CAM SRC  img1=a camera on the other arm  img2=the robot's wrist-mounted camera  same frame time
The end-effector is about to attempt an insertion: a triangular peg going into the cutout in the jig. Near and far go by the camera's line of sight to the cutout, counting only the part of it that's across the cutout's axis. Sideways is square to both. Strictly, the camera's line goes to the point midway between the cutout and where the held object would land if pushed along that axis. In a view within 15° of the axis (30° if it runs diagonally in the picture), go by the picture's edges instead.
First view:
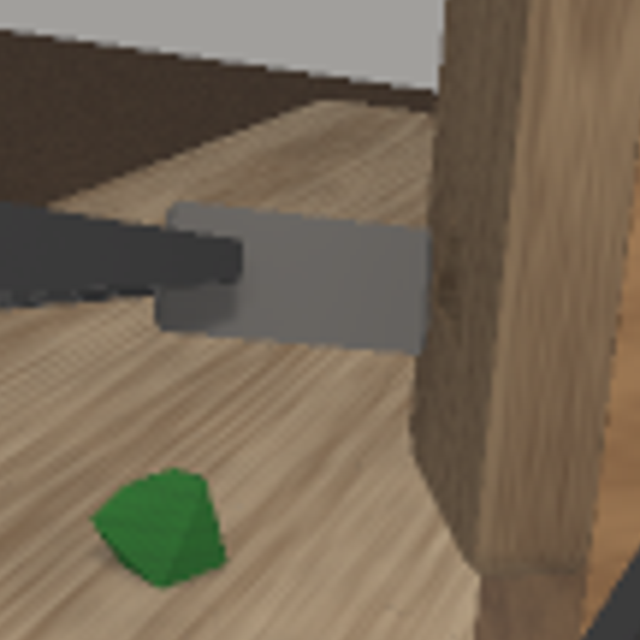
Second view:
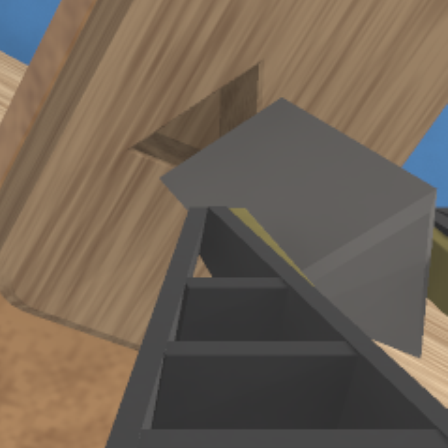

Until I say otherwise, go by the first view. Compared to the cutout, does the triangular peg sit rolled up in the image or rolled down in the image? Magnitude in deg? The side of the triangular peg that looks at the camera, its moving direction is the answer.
1° down
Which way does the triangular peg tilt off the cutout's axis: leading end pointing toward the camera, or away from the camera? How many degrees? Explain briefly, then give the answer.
If it were straight, the triangular peg would be seen about 76° from end-on
It's seen about 78° from end-on
Its tail end leans 78 - 76 = 2° away from the camera, so its leading end points toward the camera
Final answer: 2° toward
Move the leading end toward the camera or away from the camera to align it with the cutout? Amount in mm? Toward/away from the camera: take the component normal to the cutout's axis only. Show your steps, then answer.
The first view: leading end at (423, 298), cutout at (449, 283)
The second view: leading end at (236, 166), cutout at (215, 138)
Let g be the gap along the axis, d the offset away from the first view's camera, and s the offset downward in the first view
s ≈ 1.8 mm
In the first view it looks 3.0 mm out along the axis: 0.97 g + 0.25 d = 3.0
In the second view it looks 3.7 mm out along the axis: 0.5 g - 0.65 d + 0.57 s = 3.7
Solving: g = 3.5 mm, d = -1.4 mm
Final answer: 1.4 mm away
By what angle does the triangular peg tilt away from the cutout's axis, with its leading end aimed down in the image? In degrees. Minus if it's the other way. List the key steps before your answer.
Leading end at (423, 298)
20 mm back along its center line: (251, 281)
If it were straight, that would be at (251, 298)
The difference has a component of 17.2 px up in the image
At about 8.86 px/mm, that's 17.2 / 8.86 = 1.9 mm
Its tail end leans asin(1.9 / 20) = 5° that way, so its leading end points down in the image
Final answer: 5
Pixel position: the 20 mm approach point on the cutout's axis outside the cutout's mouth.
(280, 283)
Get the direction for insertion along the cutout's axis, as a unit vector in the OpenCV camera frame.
[0.96, 0.02, 0.29]
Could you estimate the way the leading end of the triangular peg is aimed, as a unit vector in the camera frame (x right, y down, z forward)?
[0.96, 0.12, 0.26]
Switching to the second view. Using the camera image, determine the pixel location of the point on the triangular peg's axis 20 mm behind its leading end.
(318, 236)
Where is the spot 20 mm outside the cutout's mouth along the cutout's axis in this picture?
(291, 220)
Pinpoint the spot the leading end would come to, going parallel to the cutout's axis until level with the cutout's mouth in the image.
(225, 153)
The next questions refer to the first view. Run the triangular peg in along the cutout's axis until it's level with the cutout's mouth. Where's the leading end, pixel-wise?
(452, 298)
